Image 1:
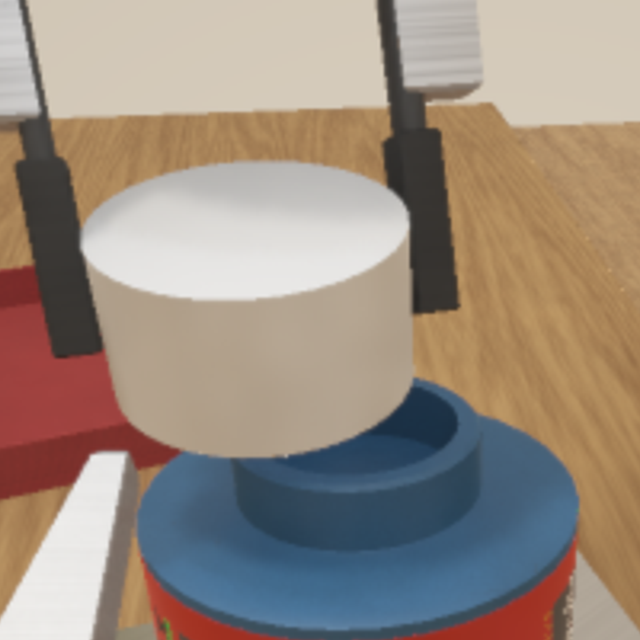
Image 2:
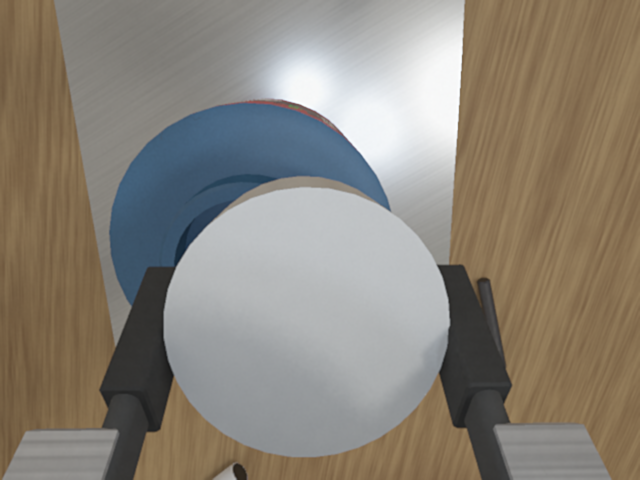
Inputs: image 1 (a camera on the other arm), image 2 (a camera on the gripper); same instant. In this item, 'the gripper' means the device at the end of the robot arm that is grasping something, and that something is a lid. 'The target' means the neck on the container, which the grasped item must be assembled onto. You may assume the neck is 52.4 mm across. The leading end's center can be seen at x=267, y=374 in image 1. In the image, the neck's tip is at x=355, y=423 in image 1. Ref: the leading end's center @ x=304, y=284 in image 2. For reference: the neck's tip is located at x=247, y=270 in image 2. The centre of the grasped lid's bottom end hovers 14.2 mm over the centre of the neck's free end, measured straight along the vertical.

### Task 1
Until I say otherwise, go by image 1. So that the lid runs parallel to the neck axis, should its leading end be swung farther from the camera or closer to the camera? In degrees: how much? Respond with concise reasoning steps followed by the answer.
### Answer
If it were straight, the lid would be seen about 66° from end-on
It's seen about 59° from end-on
Its back end leans 66 - 59 = 7° closer to the camera, so its leading end points farther from the camera
Answer: 7° closer
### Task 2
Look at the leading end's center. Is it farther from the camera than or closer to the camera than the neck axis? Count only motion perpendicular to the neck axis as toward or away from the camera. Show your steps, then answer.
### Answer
Image 1: leading end at x=267, y=374, neck at x=355, y=423
Image 2: leading end at x=304, y=284, neck at x=247, y=270
Let g be the gap along the axis, d the offset away from image 1's camera, and s the offset to the right in image 1
s ≈ -16.7 mm
In image 1 it looks 10.5 mm out along the axis: 0.89 g + 0.46 d + 0.02 s = 10.5
In image 2 it looks -0.9 mm out along the axis: 0.38 g + 0.91 d + 0.17 s = -0.9
Solving: g = 14.1 mm, d = -3.8 mm
Answer: closer
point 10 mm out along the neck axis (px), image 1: x=352, y=379
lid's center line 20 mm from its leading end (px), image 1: x=254, y=279
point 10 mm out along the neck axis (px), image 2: x=242, y=283
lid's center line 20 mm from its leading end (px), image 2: x=306, y=311
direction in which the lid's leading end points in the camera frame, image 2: [-0.04, -0.19, 0.98]
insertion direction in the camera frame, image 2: [-0.02, -0.30, 0.95]
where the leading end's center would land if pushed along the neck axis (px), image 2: x=304, y=265
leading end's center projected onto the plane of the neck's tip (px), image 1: x=274, y=438
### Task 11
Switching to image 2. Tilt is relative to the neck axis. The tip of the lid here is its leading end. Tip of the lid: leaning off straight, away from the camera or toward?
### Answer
Away
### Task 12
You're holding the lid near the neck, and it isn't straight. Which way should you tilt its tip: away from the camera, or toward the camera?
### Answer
toward
